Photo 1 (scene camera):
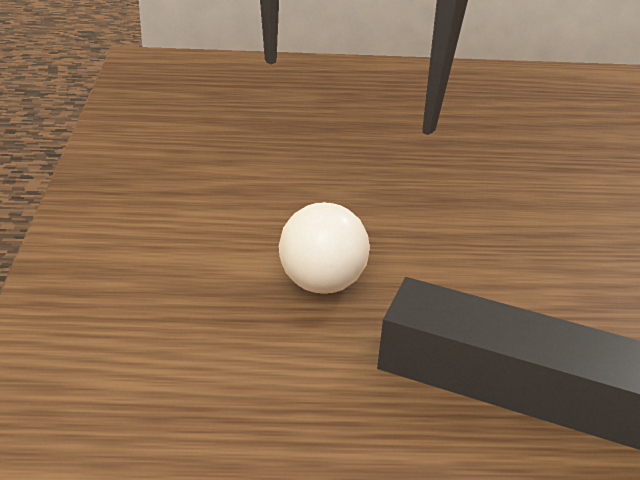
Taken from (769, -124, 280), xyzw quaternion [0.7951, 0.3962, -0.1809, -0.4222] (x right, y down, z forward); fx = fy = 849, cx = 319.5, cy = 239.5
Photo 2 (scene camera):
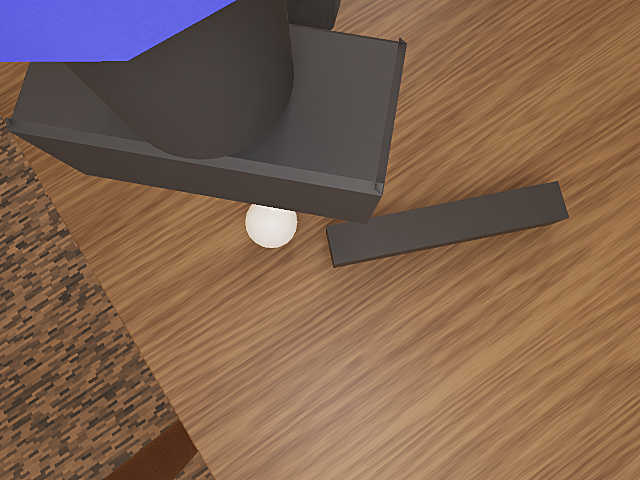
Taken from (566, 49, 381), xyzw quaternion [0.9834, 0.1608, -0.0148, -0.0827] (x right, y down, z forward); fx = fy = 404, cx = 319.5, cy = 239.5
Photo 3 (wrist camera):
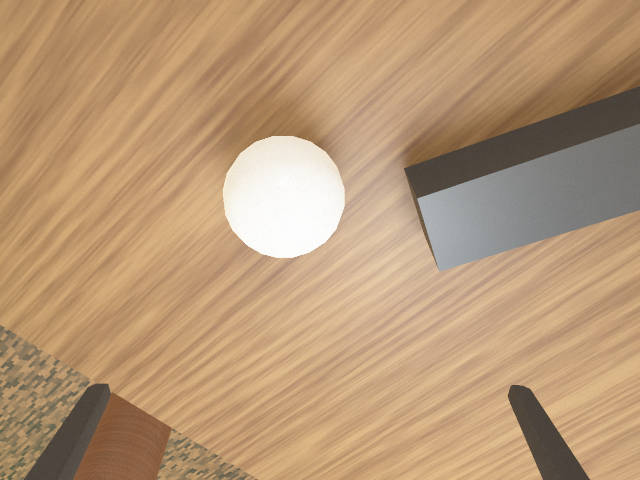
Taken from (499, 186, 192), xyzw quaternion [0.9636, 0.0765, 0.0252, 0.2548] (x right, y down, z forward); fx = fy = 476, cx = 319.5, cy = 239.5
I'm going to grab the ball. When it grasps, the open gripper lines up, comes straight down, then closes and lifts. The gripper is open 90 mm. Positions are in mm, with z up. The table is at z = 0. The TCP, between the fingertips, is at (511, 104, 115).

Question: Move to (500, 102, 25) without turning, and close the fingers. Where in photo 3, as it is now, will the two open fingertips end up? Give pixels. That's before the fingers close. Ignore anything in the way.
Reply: (169, 212) and (400, 215)

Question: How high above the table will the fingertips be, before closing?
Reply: 25 mm

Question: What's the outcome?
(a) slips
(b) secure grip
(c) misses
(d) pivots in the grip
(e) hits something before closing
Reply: b

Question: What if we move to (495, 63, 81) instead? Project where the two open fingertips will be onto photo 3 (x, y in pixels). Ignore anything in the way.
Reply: (105, 393) and (380, 394)

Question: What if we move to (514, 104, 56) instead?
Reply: (186, 253) and (455, 255)

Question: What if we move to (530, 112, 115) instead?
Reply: (196, 373) and (602, 375)

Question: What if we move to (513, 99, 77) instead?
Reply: (166, 304) and (465, 306)
